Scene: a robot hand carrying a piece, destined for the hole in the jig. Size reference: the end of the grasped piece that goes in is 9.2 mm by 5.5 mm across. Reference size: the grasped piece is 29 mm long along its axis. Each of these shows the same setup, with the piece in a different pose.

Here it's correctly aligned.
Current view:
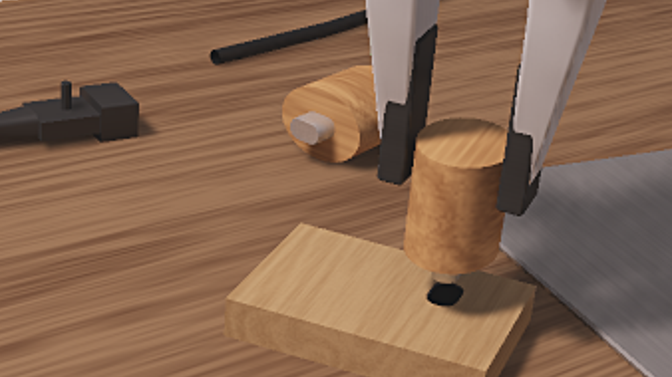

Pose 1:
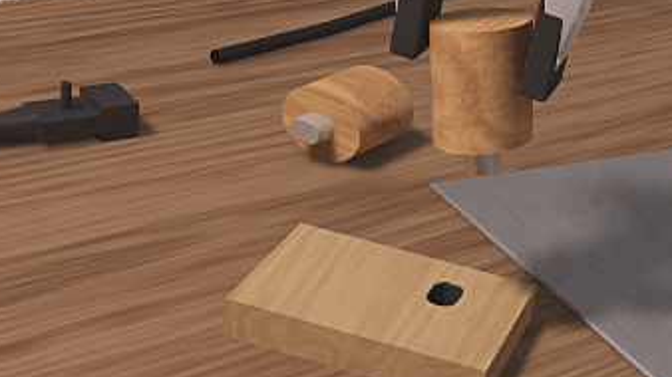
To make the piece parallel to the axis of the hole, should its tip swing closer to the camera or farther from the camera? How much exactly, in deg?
Farther, 8°
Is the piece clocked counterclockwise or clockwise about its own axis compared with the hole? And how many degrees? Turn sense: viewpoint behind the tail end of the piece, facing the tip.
Clockwise, 1°
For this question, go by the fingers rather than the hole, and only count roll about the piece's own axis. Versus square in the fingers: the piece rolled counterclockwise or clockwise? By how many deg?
Clockwise, 1°
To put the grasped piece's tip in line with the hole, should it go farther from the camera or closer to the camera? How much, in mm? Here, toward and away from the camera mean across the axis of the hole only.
Farther, 0.6 mm

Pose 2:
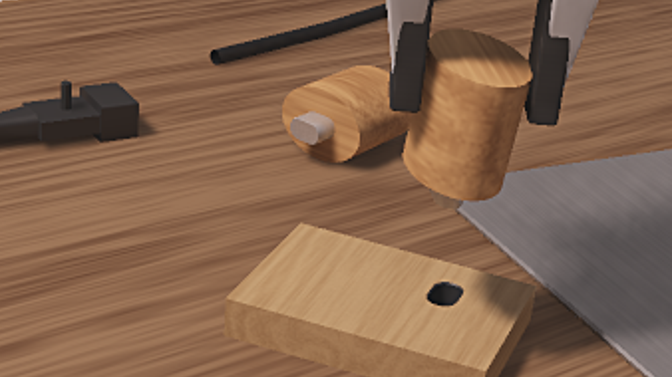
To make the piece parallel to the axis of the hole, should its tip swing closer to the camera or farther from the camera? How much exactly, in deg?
Closer, 1°
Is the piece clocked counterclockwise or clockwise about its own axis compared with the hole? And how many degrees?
Counterclockwise, 33°
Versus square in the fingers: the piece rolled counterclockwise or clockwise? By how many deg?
Counterclockwise, 12°
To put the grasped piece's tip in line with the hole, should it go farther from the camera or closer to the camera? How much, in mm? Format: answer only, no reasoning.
Farther, 8.6 mm

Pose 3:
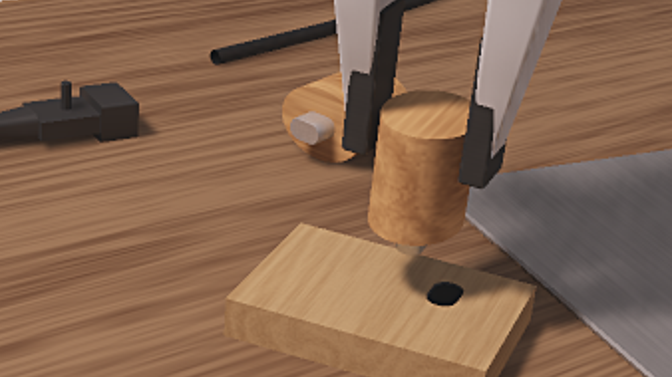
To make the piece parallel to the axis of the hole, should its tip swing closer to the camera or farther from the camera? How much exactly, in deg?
Closer, 1°
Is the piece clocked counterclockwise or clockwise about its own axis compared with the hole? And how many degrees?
Clockwise, 2°
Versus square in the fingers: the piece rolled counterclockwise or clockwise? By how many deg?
0°
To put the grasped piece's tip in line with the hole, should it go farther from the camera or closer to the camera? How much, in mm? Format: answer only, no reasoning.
Closer, 3.0 mm

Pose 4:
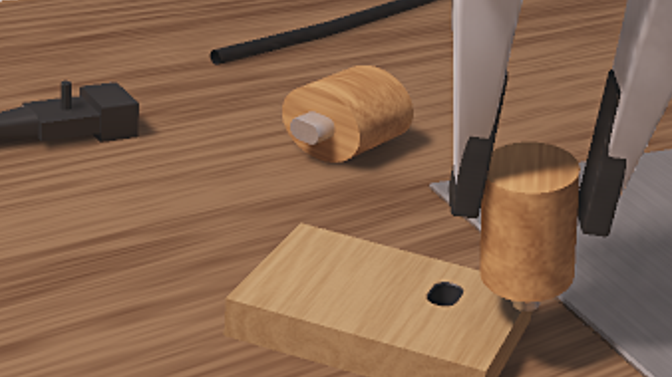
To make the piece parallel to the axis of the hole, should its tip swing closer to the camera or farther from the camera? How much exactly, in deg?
Farther, 1°
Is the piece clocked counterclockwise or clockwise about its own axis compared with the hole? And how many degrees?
Counterclockwise, 14°
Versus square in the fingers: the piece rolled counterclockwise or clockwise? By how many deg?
Clockwise, 7°
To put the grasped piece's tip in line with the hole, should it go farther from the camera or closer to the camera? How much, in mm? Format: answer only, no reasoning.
Farther, 3.7 mm

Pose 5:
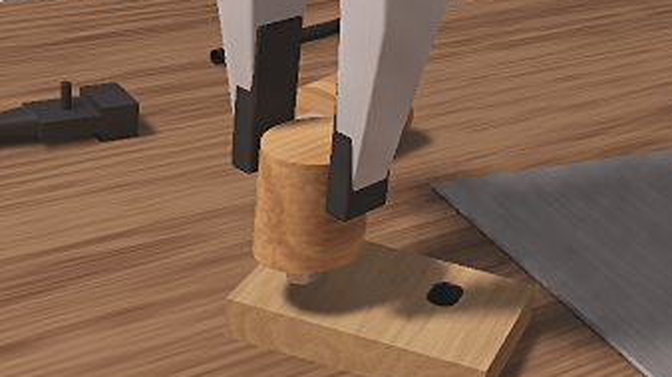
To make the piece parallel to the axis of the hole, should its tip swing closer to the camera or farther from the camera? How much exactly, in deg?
0°
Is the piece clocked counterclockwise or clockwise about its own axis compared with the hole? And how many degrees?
Clockwise, 20°
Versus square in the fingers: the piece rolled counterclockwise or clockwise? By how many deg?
0°
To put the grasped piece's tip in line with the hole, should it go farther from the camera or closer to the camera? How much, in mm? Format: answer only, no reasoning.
Farther, 6.9 mm

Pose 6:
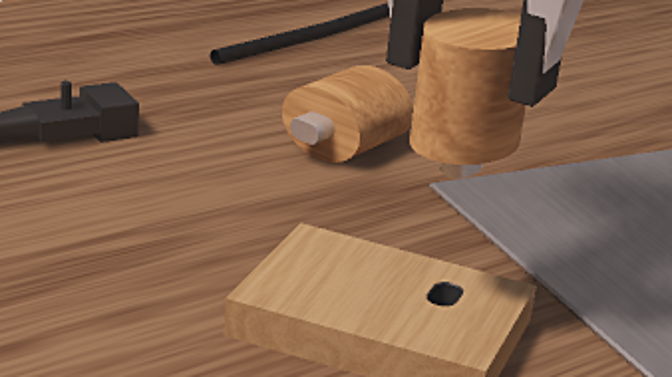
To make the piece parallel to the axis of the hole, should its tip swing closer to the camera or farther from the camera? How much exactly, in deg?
Closer, 1°
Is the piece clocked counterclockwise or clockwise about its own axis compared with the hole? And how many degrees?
Clockwise, 22°
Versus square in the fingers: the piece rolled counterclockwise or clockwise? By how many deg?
Clockwise, 16°
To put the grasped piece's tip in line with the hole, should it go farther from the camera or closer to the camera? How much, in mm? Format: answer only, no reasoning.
Farther, 1.4 mm

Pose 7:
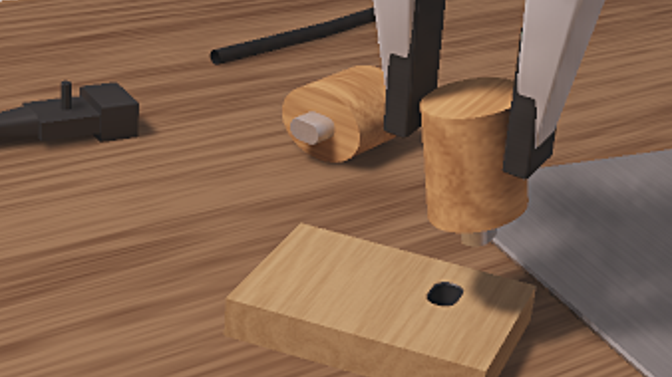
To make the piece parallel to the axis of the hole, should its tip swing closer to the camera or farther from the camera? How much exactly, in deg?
Farther, 3°
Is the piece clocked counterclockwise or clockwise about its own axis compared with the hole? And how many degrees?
Clockwise, 7°
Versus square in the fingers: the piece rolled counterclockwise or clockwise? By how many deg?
Counterclockwise, 2°
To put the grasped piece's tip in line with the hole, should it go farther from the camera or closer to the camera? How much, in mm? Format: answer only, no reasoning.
Farther, 1.4 mm
